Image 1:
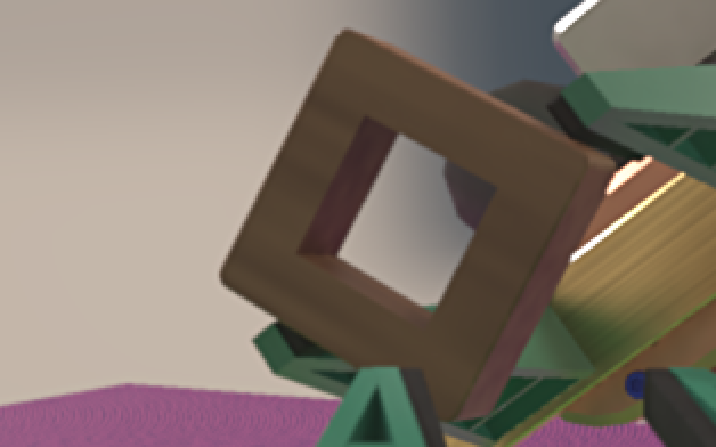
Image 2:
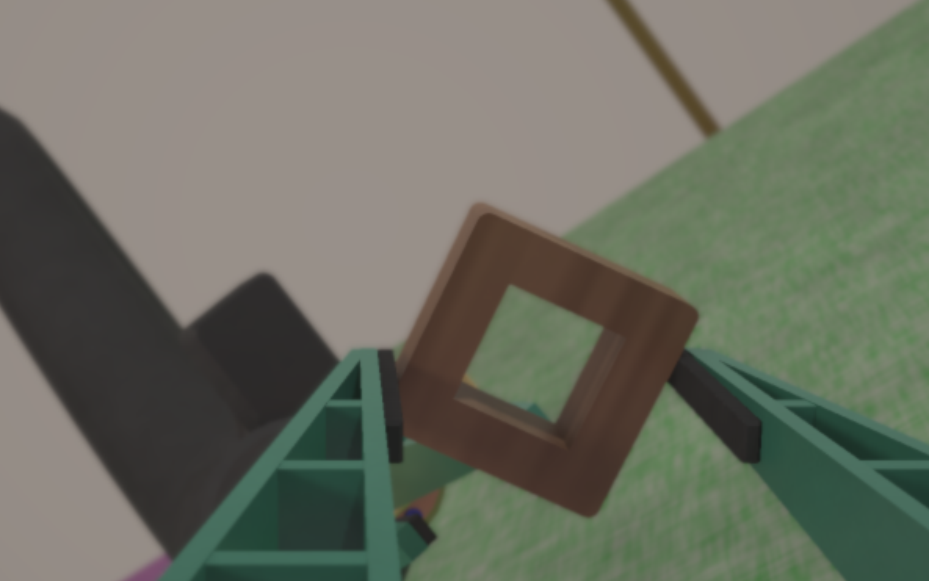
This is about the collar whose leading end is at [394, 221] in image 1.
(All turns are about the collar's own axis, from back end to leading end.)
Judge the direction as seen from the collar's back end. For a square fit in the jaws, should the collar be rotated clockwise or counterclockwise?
Counterclockwise
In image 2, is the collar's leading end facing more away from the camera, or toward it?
Away
